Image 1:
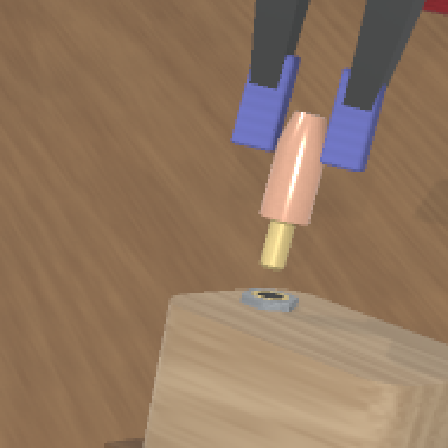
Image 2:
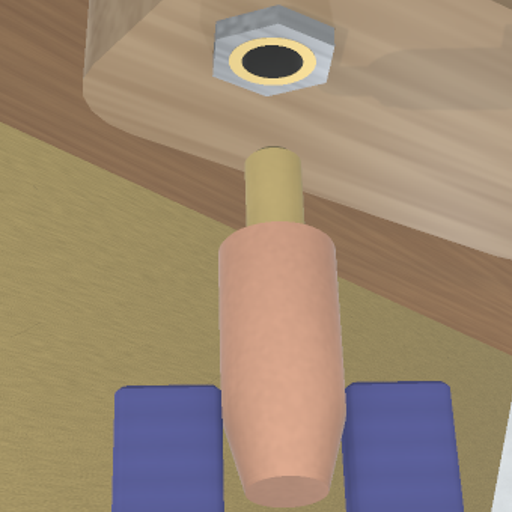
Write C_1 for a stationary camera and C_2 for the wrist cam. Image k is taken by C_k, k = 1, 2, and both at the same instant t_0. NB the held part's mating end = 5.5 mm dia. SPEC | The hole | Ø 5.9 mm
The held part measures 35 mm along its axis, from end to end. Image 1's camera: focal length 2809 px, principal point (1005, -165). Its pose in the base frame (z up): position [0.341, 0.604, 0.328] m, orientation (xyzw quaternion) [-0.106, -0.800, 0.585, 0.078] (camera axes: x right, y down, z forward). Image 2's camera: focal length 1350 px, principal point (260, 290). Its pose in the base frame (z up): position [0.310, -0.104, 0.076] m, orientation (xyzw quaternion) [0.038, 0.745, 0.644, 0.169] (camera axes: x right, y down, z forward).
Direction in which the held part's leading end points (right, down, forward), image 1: [-0.23, 0.97, -0.11]
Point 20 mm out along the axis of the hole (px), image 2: (269, 252)
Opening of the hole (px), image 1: (270, 295)
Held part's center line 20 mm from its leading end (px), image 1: (294, 179)
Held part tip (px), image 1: (271, 268)
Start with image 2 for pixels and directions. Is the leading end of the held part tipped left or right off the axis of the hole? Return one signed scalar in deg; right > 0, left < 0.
-2.7
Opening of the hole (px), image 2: (272, 61)
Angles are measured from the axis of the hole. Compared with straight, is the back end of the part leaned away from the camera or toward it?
Toward the camera
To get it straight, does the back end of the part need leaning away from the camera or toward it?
Away from the camera
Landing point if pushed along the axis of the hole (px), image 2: (273, 93)
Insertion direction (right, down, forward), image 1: [-0.19, 0.98, 0.02]
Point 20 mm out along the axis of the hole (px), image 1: (286, 207)
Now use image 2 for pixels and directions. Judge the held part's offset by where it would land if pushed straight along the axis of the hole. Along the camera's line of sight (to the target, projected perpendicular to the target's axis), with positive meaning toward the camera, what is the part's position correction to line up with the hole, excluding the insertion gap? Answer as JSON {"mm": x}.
{"mm": 6}
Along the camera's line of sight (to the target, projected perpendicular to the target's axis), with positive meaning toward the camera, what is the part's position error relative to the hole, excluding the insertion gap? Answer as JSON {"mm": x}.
{"mm": -6}
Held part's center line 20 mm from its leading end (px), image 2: (280, 338)
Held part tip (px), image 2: (272, 157)
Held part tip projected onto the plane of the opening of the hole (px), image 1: (265, 300)
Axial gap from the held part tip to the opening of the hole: 7 mm
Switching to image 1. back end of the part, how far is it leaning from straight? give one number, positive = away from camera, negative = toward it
+7.0°
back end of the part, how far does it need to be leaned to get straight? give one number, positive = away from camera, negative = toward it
-7.0°
